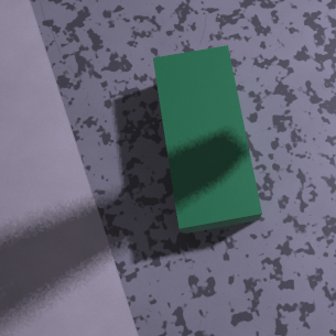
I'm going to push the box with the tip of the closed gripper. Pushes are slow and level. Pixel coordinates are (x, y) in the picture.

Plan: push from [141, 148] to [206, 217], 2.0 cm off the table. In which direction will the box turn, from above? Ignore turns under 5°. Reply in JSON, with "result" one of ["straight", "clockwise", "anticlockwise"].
{"result": "anticlockwise"}
